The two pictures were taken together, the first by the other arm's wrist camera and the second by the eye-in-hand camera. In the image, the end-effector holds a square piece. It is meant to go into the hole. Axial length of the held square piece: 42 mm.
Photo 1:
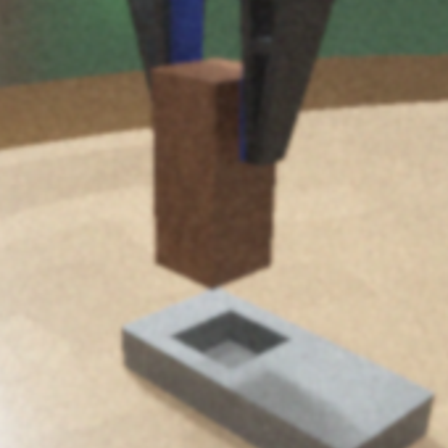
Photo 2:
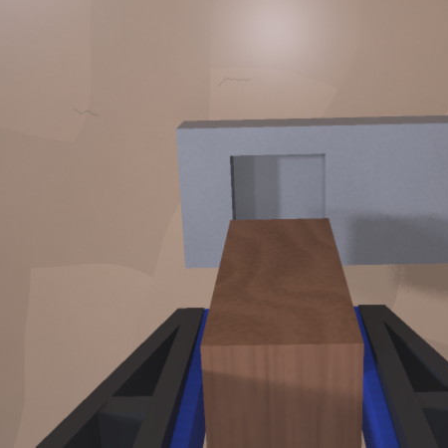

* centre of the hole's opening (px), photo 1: (230, 337)
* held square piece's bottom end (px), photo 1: (213, 265)
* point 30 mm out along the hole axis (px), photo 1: (234, 213)
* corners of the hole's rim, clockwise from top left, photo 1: (168, 336), (230, 309), (292, 339), (230, 370)
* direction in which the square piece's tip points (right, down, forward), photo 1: [0.00, 0.83, 0.55]
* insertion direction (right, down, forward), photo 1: [0.00, 0.83, 0.55]
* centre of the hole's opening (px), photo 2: (278, 200)
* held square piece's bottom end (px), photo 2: (280, 264)
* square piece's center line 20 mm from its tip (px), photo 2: (281, 318)
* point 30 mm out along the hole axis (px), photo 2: (279, 254)
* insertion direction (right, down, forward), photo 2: [0.01, -0.26, 0.97]
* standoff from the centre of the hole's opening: 19.9 mm
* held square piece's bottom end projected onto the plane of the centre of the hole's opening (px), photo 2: (279, 227)
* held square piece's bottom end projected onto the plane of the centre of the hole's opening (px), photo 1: (211, 346)

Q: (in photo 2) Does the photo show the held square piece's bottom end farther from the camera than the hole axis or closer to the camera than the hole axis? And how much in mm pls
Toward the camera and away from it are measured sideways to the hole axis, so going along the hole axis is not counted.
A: 6.1 mm farther

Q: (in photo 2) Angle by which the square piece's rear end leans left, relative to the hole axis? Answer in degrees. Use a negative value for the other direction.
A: 0.0

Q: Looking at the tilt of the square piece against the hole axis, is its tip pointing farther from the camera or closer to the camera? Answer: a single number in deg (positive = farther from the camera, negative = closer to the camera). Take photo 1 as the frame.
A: 0.0
